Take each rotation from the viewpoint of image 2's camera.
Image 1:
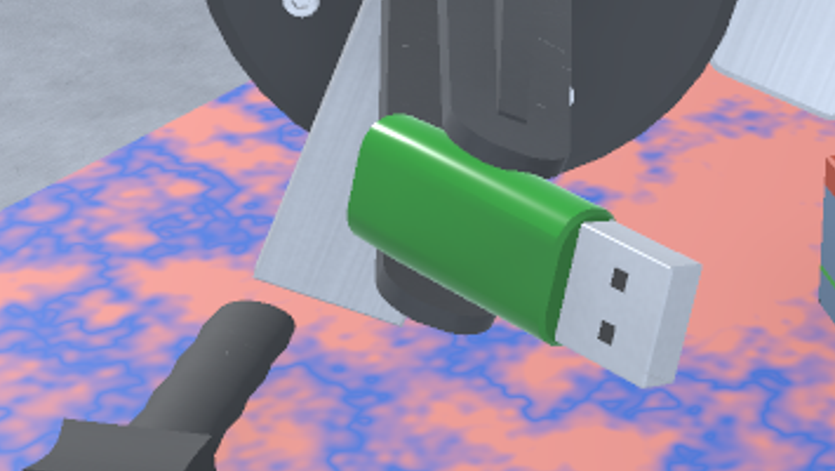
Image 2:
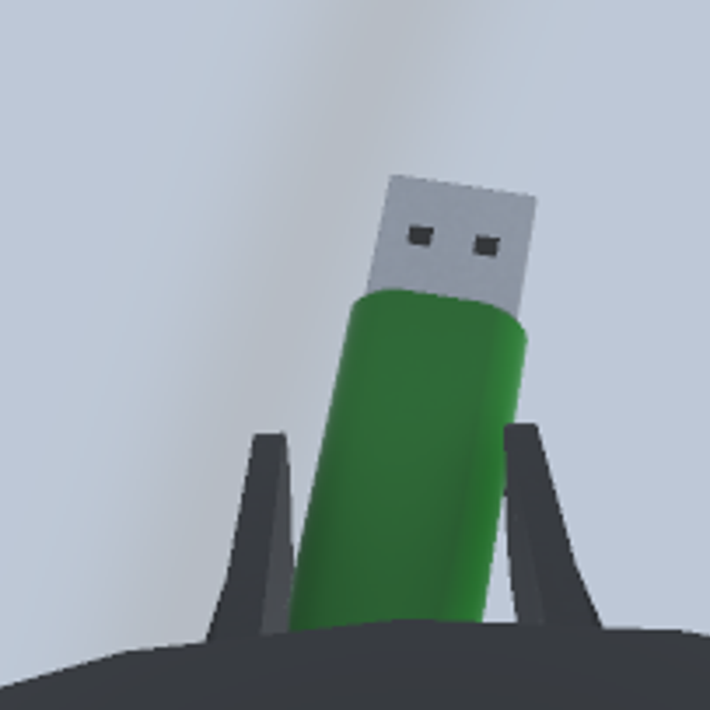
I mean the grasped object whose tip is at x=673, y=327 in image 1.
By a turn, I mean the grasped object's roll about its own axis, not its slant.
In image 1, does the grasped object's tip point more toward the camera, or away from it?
Toward
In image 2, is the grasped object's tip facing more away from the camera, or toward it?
Away
